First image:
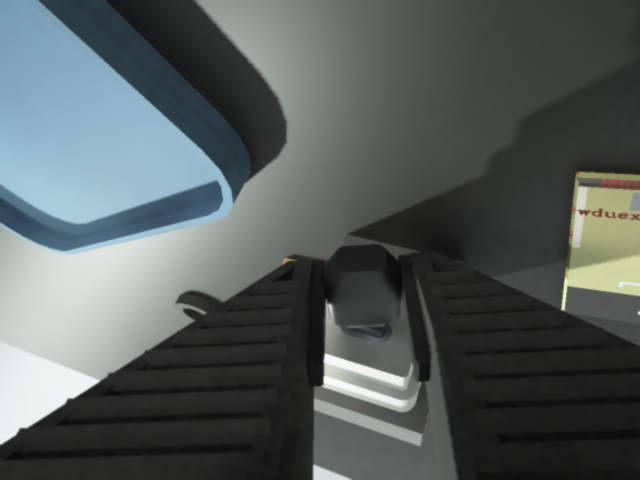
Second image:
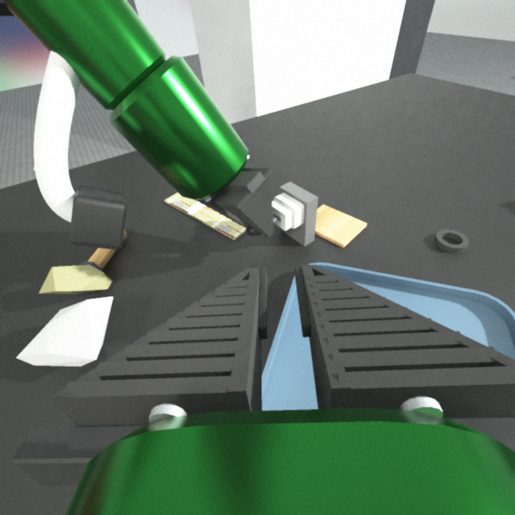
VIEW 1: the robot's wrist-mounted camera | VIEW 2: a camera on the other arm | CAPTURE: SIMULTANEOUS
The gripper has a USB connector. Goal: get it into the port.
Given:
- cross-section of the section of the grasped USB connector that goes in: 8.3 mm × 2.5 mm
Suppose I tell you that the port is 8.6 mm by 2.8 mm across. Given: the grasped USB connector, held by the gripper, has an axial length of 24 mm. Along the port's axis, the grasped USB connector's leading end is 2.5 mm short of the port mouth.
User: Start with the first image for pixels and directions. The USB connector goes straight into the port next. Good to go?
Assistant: No. Turn the USB connector 20.8° clockwise, as seen from its rear end. Then slide it straight in.
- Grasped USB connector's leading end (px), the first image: (365, 322)
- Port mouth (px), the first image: (365, 327)
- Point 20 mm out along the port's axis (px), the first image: (360, 280)
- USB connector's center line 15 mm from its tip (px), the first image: (362, 285)
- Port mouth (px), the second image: (276, 217)
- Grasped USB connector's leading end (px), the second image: (274, 218)
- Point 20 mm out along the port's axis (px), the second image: (256, 228)
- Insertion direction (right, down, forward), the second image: [0.79, -0.47, 0.40]
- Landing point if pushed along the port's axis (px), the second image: (276, 217)
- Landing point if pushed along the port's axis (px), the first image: (365, 327)
